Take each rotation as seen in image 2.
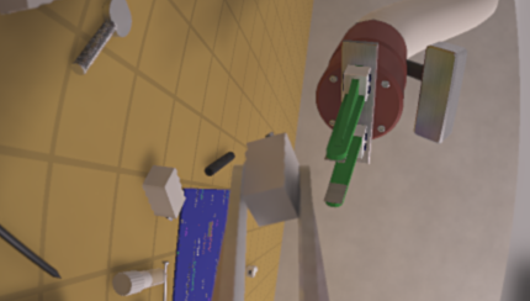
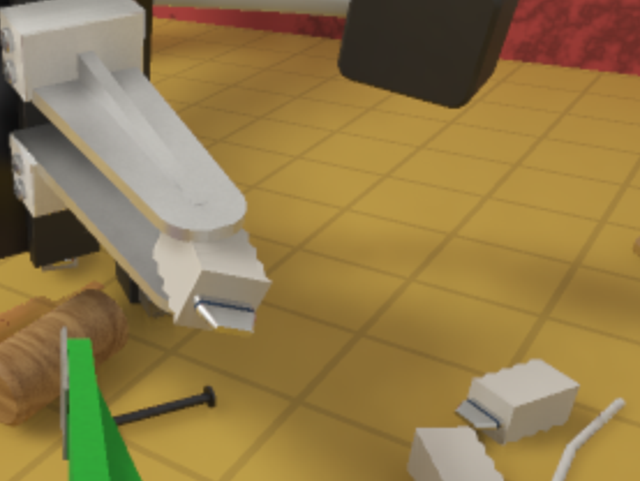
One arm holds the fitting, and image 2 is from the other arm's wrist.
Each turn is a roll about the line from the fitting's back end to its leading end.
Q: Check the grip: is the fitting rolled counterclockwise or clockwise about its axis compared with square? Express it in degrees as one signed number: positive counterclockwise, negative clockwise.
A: -19
